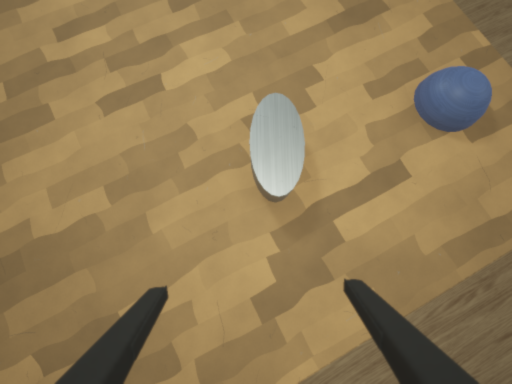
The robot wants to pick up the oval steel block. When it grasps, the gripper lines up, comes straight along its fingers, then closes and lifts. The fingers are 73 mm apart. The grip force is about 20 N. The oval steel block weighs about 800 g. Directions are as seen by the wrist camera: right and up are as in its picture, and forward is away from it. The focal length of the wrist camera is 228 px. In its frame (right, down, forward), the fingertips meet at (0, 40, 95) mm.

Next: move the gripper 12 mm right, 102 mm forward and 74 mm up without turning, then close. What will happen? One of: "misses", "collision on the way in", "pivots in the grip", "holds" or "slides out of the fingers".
holds

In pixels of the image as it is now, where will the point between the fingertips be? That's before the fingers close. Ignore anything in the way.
(269, 152)

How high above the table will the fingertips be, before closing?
23 mm

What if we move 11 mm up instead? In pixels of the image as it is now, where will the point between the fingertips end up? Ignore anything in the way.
(256, 262)

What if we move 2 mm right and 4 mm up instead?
(261, 277)
